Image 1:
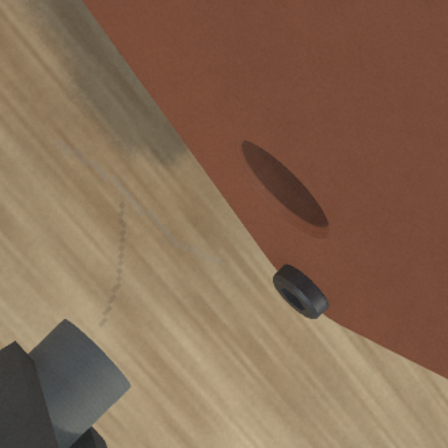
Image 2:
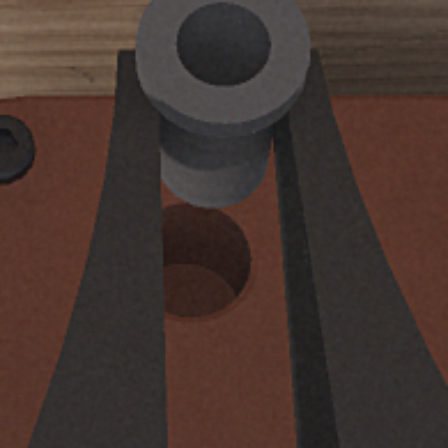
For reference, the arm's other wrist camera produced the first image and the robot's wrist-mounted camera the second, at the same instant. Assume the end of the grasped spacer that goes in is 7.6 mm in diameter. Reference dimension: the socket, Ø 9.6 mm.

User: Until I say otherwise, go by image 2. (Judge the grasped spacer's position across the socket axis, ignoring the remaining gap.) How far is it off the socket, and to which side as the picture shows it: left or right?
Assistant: 0.9 mm to the right
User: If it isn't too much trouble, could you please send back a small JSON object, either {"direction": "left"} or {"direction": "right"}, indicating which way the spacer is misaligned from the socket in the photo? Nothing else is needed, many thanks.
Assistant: {"direction": "right"}
